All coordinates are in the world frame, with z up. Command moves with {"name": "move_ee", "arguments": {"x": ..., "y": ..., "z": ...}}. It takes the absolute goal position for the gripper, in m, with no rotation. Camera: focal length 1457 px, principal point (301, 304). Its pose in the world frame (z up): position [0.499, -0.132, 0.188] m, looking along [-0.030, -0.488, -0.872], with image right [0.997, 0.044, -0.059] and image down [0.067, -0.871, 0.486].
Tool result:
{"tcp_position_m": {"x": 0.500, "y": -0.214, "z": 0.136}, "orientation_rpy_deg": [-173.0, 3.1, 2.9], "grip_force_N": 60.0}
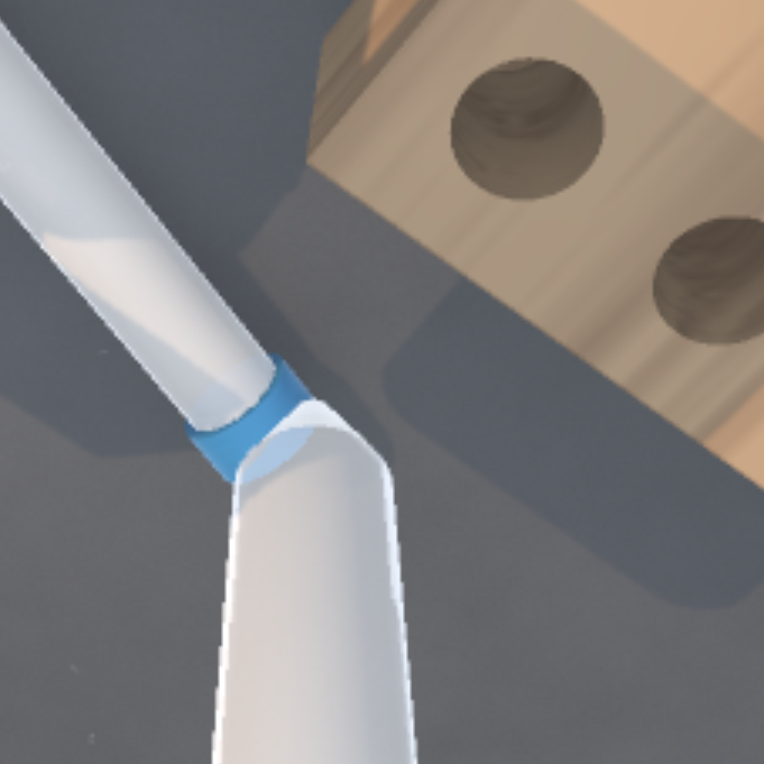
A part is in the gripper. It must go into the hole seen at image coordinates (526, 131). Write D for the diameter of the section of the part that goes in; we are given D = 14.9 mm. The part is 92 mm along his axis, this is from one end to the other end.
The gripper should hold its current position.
{"name": "move_ee", "arguments": {"x": 0.500, "y": -0.214, "z": 0.136}}
